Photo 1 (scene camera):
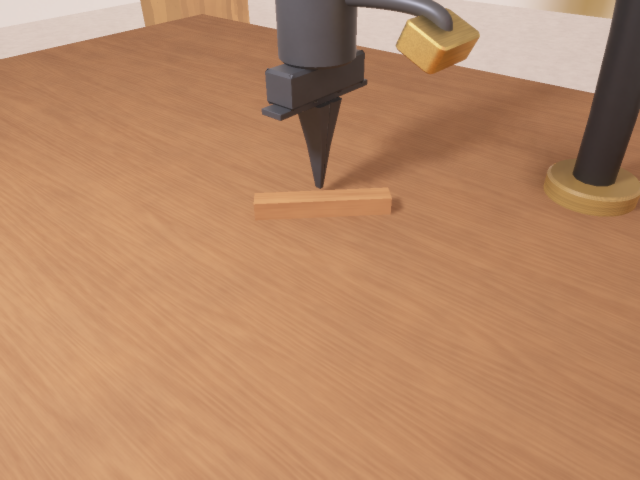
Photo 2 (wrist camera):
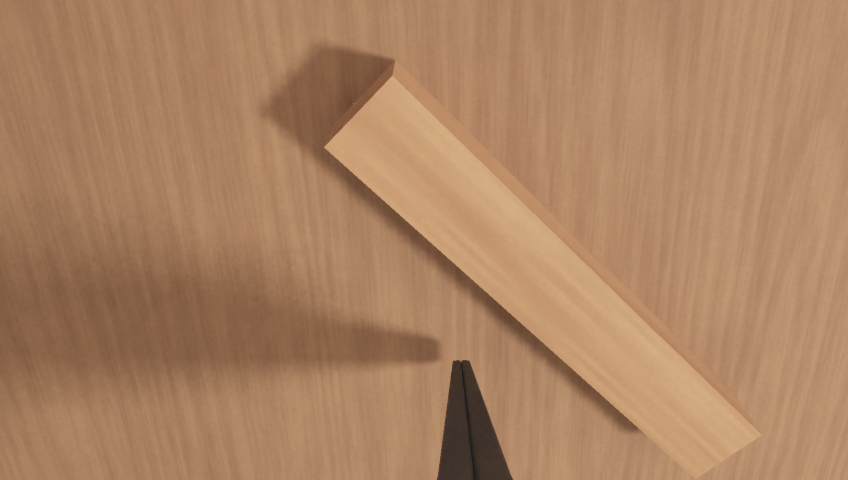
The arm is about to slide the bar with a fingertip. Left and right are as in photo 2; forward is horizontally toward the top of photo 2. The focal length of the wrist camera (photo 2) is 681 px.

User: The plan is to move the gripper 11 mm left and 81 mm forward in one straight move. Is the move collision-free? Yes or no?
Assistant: No
